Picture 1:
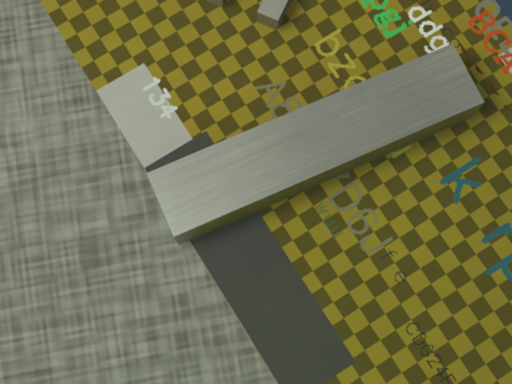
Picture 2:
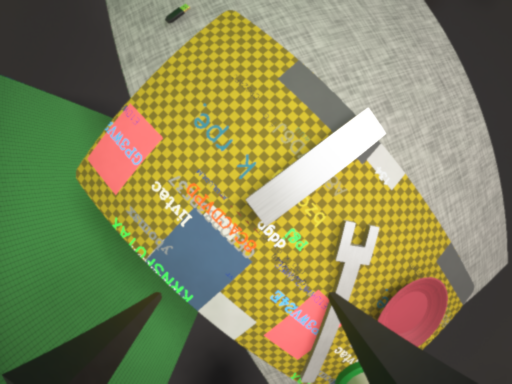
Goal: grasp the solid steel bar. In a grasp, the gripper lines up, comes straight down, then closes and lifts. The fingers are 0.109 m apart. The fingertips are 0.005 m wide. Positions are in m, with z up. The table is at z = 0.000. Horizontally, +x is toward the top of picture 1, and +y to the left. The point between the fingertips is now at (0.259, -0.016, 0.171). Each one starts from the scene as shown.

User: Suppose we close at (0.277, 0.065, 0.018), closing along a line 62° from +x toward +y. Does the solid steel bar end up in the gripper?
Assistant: No.

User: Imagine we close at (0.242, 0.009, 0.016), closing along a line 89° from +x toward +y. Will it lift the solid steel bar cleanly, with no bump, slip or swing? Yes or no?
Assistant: No

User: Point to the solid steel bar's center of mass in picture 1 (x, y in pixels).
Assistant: (315, 144)
